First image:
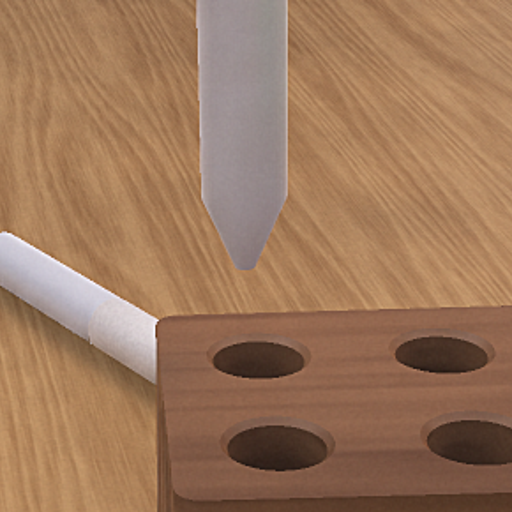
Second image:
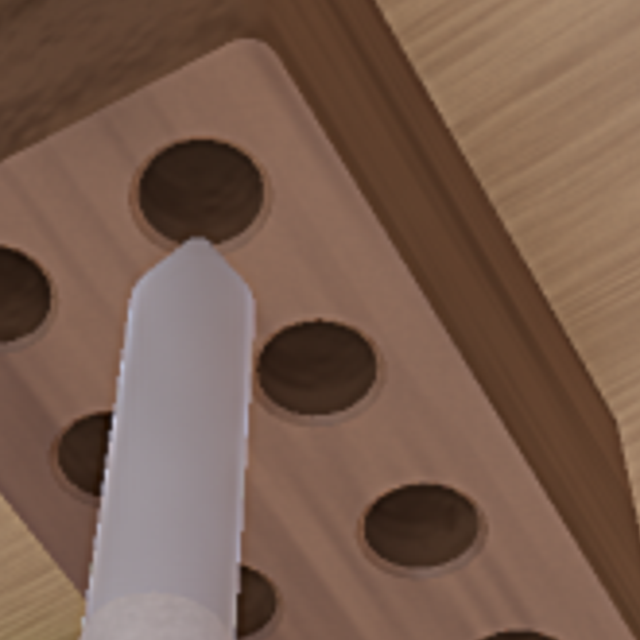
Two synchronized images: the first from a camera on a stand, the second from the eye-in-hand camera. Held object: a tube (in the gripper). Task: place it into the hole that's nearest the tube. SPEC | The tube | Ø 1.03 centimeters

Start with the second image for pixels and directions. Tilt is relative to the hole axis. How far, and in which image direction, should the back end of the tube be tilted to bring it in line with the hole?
2° to the right
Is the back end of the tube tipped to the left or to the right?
left
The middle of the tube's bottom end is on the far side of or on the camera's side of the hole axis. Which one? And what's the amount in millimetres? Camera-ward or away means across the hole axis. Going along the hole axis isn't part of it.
2 mm to the camera's side
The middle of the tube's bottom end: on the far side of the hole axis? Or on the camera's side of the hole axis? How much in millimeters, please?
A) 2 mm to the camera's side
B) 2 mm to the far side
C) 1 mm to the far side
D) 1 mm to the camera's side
A
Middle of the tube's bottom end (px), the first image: [245, 265]
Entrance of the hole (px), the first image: [258, 355]
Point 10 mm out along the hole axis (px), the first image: [260, 281]
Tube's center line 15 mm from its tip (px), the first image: [243, 150]
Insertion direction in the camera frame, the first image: [0.04, 0.88, 0.47]
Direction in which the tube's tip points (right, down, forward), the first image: [0.07, 0.87, 0.49]
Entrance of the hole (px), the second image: [200, 198]
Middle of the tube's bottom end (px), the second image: [197, 250]
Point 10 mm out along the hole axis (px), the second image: [197, 259]
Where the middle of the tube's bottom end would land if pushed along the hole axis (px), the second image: [201, 179]
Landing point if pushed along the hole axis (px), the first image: [243, 352]
